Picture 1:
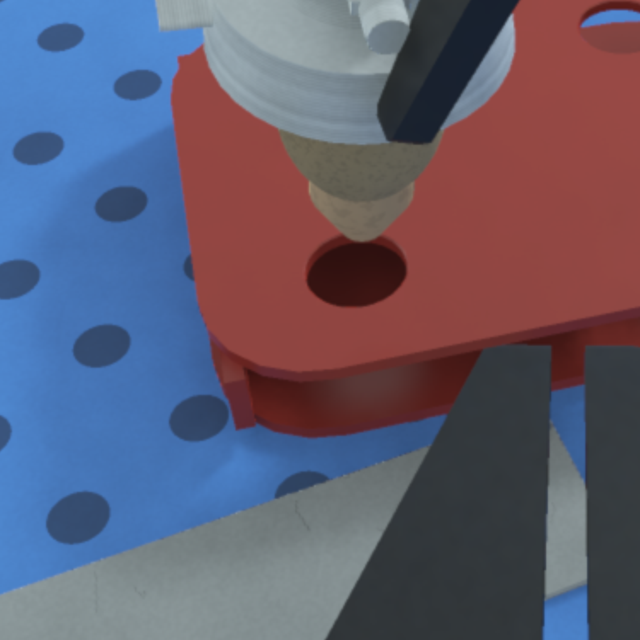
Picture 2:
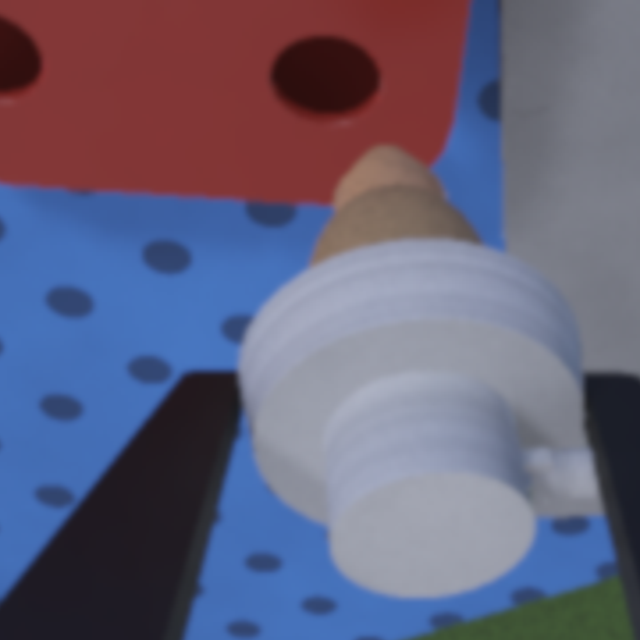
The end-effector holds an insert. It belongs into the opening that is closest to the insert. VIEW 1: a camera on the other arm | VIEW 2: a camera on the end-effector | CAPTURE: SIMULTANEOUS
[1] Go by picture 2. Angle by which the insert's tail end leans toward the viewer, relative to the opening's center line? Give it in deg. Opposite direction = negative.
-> 4
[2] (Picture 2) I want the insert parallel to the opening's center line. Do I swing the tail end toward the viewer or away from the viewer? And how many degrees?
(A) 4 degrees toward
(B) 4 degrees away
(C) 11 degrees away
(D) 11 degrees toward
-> B
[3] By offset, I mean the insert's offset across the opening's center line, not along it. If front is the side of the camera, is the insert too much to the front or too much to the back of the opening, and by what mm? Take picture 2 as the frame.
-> Too much to the front, 1.0 mm.
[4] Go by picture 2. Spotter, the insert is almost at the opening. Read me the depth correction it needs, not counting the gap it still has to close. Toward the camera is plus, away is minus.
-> -1.0 mm
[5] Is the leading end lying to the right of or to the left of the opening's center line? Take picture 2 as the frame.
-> Right
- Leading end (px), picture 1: (362, 223)
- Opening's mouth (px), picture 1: (356, 268)
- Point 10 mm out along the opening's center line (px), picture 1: (349, 222)
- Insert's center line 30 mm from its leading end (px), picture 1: (361, 72)
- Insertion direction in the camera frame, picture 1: [-0.02, 0.71, 0.70]
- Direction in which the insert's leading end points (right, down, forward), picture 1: [-0.11, 0.65, 0.75]
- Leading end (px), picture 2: (384, 164)
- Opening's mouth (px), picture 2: (325, 81)
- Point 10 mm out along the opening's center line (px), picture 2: (322, 127)
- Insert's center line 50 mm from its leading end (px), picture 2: (423, 462)
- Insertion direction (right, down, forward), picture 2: [0.00, -0.71, 0.71]
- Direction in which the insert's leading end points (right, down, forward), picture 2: [-0.10, -0.66, 0.74]
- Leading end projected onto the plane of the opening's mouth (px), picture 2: (387, 80)
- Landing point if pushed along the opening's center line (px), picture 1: (372, 307)
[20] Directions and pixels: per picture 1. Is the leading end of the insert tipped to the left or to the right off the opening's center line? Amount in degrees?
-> Left, 4 degrees
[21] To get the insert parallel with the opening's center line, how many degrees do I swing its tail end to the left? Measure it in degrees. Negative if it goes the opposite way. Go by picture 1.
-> 4
